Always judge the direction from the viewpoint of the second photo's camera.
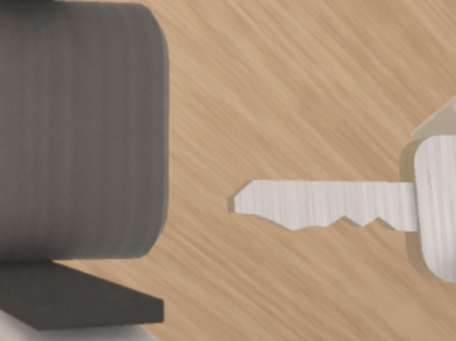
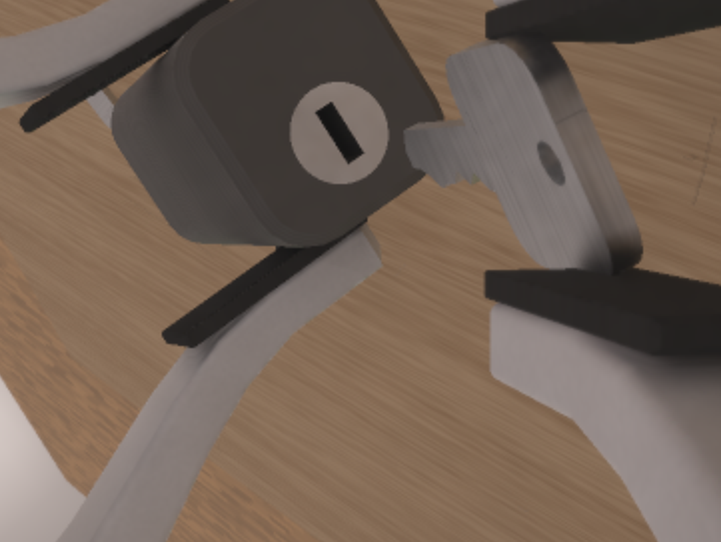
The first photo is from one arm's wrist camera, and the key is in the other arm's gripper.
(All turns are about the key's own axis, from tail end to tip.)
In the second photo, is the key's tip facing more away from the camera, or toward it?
away
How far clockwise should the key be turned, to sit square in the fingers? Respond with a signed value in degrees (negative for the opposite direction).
26
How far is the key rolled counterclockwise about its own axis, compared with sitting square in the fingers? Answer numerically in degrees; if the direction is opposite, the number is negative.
26
